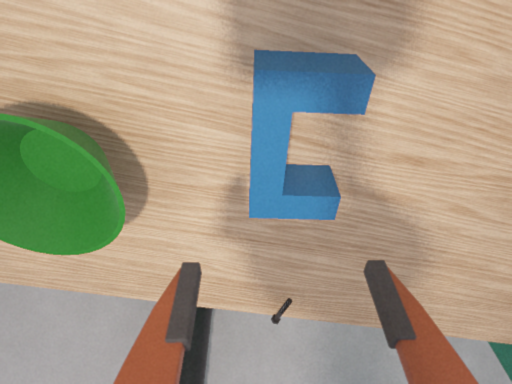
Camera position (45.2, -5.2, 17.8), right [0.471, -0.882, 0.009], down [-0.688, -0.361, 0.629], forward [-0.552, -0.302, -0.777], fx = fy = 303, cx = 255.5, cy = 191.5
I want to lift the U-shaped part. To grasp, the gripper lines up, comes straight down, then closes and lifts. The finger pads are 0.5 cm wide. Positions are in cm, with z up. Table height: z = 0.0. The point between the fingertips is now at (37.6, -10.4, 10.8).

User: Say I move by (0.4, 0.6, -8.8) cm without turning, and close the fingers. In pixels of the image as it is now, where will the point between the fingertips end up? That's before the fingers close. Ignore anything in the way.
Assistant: (264, 135)

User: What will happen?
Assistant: It's held firmly, and lifts cleanly.
